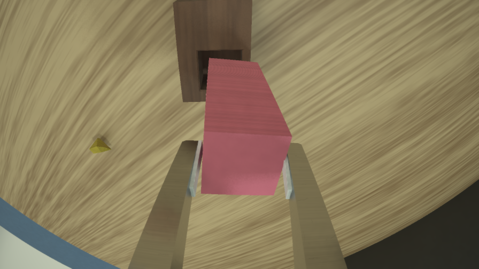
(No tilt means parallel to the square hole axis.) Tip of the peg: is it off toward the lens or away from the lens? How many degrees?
Away from the lens, 3°
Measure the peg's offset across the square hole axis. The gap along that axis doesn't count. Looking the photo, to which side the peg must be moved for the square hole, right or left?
Left
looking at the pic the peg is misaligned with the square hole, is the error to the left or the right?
to the right
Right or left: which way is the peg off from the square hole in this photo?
It's off to the right.
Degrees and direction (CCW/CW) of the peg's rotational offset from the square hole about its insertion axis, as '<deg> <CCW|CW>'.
7 CW
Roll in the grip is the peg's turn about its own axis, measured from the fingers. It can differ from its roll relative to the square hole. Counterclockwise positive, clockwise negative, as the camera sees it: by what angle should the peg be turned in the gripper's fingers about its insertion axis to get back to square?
7°
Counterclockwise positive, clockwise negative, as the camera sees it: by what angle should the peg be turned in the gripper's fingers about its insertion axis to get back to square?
7°
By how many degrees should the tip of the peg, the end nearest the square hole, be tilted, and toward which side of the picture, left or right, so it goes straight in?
3° to the right
